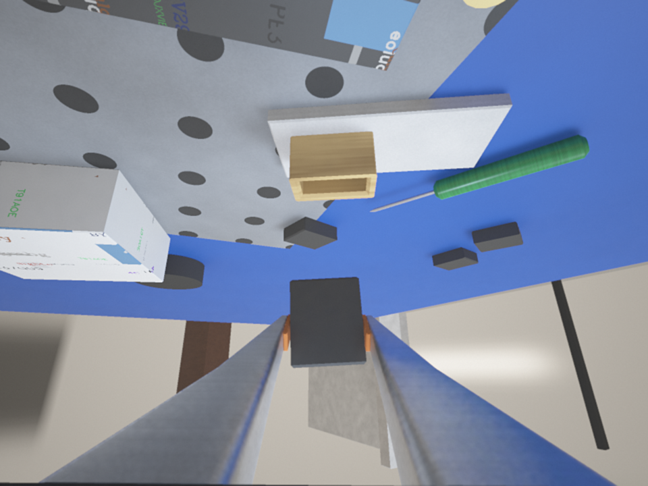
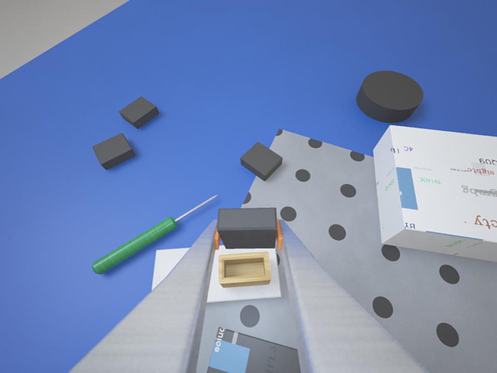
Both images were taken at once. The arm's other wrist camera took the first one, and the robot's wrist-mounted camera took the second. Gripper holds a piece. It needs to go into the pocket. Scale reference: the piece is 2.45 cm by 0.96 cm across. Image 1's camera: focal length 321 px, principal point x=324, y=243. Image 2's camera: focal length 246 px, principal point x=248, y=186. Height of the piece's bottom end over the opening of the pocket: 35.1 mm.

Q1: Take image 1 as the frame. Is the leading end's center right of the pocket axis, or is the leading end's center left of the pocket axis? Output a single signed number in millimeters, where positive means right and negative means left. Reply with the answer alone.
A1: -4.3

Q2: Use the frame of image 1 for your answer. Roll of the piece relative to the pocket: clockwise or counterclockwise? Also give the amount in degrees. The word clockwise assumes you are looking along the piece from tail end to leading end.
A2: Clockwise, 4°

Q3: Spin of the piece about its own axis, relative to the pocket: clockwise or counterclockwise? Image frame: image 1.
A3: Clockwise

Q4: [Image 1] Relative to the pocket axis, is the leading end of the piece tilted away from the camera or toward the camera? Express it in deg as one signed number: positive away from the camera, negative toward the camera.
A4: 0

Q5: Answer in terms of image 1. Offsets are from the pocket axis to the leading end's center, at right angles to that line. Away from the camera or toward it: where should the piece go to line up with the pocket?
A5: Toward it

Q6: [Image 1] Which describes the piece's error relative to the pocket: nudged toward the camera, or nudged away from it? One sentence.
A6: It's nudged away from the camera.

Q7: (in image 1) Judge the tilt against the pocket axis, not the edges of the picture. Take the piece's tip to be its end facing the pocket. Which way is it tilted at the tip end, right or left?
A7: left

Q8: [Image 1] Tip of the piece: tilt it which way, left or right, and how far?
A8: 2° to the right
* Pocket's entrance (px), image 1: x=333, y=188
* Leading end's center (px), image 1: x=324, y=281
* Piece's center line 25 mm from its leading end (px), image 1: x=328, y=352
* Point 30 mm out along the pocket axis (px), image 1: x=335, y=262
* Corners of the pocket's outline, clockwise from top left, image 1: x=298, y=183, x=367, y=179, x=366, y=193, x=302, y=197
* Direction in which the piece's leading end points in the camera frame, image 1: [-0.05, -0.93, 0.36]
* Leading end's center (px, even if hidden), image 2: x=250, y=239
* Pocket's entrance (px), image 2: x=244, y=266
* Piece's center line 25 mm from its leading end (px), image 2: x=247, y=221
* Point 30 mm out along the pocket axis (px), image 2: x=242, y=254
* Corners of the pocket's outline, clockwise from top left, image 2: x=223, y=259, x=263, y=256, x=265, y=274, x=224, y=277
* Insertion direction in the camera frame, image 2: [0.02, 0.50, 0.87]
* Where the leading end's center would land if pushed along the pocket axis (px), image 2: x=251, y=256
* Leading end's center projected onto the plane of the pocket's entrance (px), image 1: x=322, y=196
